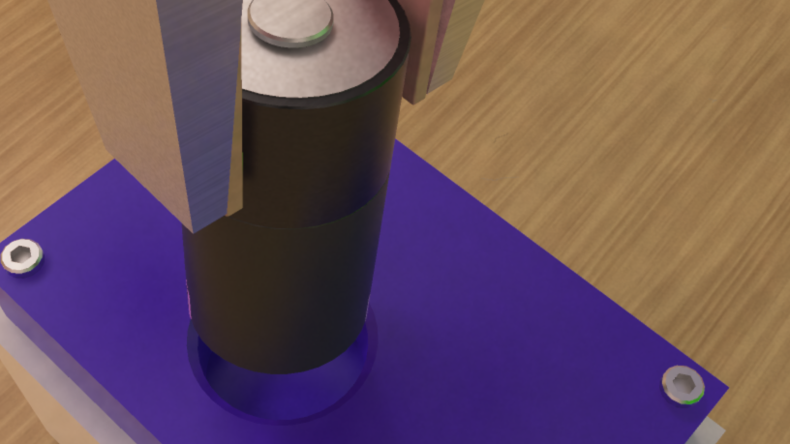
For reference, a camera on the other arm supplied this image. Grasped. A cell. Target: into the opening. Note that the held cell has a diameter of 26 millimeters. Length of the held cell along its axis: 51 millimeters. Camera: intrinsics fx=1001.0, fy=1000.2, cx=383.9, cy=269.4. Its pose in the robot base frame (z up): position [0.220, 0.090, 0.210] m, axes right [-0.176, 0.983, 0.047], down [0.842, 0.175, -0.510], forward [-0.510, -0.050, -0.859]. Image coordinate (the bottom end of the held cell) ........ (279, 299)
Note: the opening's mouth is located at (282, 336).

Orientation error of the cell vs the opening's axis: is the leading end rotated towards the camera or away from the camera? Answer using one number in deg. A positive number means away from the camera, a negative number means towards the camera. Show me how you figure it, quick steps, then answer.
If it were straight, the cell would be seen about 29° from end-on
It's seen about 36° from end-on
Its tail end leans 36 - 29 = 7° away from the camera, so its leading end points towards the camera
Answer: -7

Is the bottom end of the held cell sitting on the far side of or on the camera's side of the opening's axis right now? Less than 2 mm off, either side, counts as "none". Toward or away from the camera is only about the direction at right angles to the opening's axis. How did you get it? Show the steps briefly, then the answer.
Leading end at (279, 299), opening at (282, 336)
Gap along the axis ≈ 11.6 mm
Pushed straight in, it lands at (282, 335)
Its miss has a component of 0.7 px away from the camera
Scale that way ≈ 5.75 px/mm
Offset = 0.7 / 5.75 = 0.1 mm
Answer: none

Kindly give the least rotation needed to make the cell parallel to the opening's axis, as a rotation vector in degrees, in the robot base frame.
[2, 8, 0]

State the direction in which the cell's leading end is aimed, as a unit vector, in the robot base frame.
[0.14, -0.04, -0.99]

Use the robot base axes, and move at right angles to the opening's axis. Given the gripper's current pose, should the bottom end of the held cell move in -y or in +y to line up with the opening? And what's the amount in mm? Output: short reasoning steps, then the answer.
Move right ≈ 0.1 mm, along [-0.30, 0.95, 0.00]
Move away from the camera ≈ -0.1 mm, along [-0.95, -0.30, 0.00]
y: 0.1 × 0.95 + -0.1 × -0.3 = 0.1 mm
Answer: +y, 0.1 mm

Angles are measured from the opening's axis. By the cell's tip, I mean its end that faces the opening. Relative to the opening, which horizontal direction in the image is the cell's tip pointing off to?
Left

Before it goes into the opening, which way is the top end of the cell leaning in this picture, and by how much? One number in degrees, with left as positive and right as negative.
-4°

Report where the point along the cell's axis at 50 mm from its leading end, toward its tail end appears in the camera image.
(290, 22)

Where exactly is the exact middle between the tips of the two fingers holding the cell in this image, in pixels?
(288, 118)

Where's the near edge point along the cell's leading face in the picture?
(286, 375)

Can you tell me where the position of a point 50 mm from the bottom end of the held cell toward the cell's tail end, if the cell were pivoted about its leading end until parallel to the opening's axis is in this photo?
(257, 63)

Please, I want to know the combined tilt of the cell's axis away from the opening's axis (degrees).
8 deg
